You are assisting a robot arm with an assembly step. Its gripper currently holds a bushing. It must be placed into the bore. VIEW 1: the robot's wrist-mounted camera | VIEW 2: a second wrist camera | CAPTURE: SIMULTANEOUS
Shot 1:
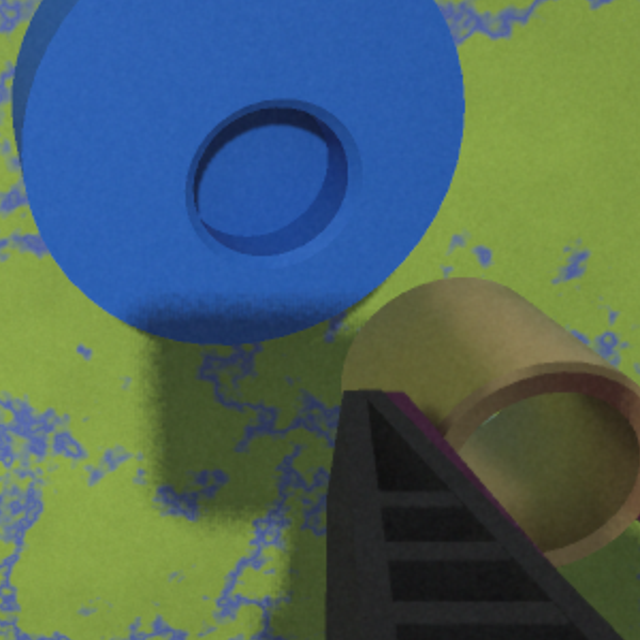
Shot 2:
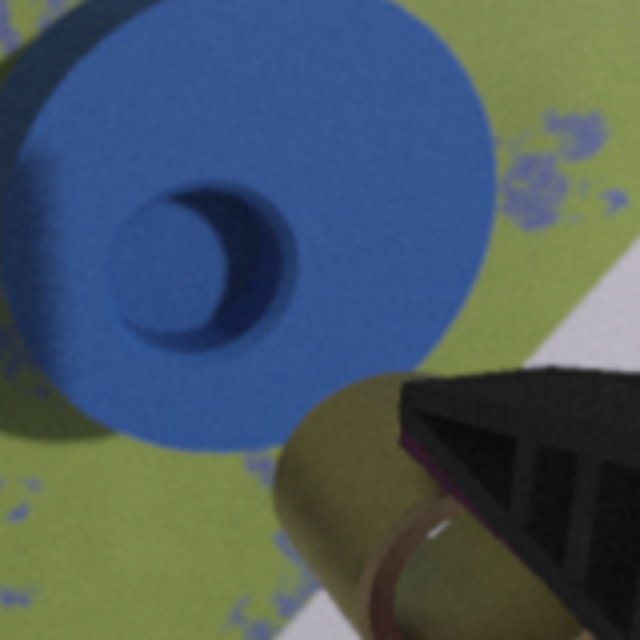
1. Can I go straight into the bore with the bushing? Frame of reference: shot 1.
Yes. It's lined up and straight, so push it straight in.
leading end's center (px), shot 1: [444, 372]
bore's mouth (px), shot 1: [273, 186]
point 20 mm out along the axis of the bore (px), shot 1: [305, 218]
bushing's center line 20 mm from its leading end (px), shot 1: [524, 456]
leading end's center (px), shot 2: [387, 477]
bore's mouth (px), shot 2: [199, 277]
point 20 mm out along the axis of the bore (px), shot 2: [235, 313]
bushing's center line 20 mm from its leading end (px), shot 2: [478, 569]
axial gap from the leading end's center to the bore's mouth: 78.1 mm
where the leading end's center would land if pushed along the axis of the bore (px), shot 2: [192, 276]
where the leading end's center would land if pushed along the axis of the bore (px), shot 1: [271, 192]
